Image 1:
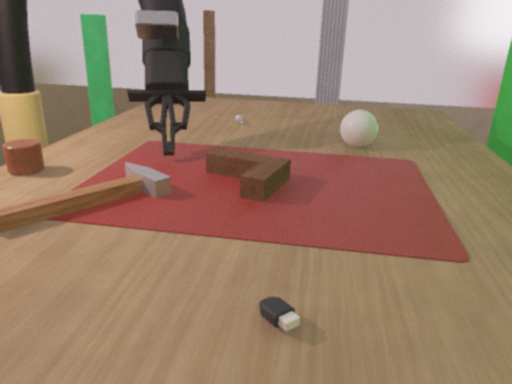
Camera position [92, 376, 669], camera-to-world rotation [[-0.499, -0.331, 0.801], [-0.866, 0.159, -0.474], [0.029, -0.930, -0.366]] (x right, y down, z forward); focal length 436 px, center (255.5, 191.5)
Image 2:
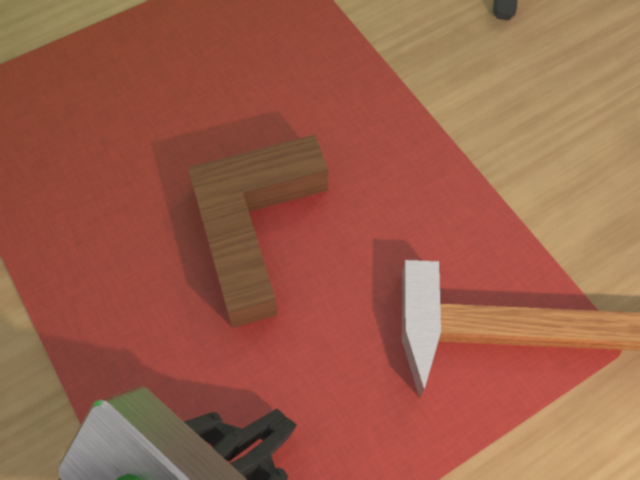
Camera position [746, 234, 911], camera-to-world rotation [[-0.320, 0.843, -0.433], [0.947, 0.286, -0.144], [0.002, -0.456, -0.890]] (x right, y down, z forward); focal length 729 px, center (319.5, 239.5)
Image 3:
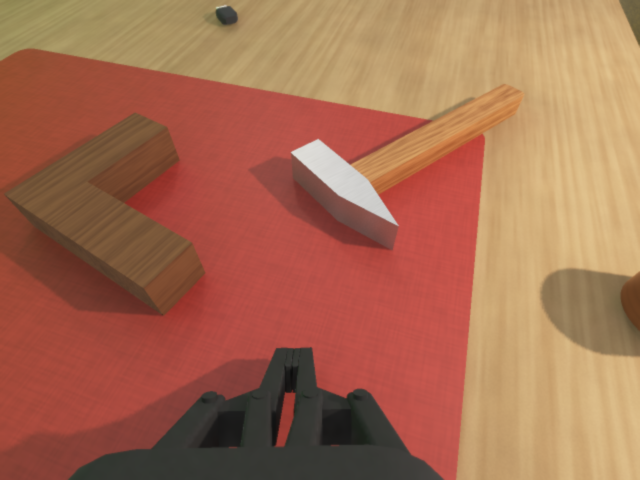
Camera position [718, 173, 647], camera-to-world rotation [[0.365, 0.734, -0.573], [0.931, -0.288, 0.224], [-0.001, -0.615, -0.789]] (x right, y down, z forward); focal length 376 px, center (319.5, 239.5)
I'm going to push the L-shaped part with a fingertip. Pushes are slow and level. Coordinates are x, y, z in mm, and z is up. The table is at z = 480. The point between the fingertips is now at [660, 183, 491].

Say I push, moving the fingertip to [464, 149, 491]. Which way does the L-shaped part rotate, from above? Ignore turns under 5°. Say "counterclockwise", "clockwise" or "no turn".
counterclockwise
